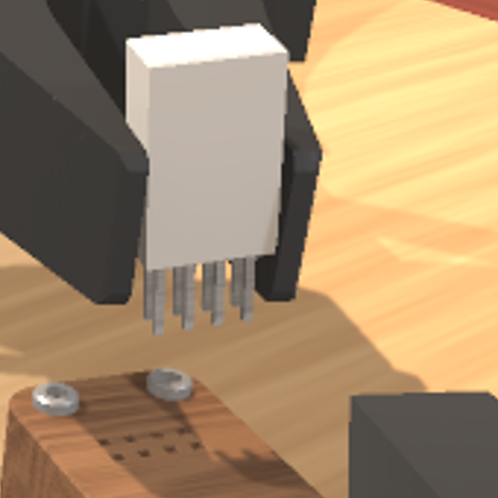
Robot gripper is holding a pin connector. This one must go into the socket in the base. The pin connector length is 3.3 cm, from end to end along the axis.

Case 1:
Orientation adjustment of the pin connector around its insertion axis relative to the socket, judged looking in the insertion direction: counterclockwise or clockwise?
counterclockwise
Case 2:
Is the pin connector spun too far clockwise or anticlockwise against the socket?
clockwise
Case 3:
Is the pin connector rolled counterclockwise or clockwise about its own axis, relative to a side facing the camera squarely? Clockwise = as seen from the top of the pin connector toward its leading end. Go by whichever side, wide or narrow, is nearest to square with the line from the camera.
Counterclockwise
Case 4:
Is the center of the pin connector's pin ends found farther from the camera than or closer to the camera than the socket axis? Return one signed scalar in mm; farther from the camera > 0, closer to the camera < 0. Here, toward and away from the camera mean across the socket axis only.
2.3
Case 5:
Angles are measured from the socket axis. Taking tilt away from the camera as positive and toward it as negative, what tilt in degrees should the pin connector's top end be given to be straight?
+5°
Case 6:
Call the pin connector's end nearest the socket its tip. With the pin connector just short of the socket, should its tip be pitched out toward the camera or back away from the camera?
Out toward the camera
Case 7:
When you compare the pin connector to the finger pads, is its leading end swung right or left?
Right
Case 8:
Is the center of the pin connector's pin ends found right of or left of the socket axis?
Right
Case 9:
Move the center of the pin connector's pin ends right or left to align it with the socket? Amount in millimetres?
3.0 mm left
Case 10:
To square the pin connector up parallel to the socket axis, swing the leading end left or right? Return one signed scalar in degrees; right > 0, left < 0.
-6
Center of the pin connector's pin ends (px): [197, 318]
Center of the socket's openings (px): [151, 442]
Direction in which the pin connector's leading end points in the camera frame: [0.02, 0.85, 0.52]
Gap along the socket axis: 15.6 mm
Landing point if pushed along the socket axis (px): [178, 437]
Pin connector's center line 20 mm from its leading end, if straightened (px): [224, 153]
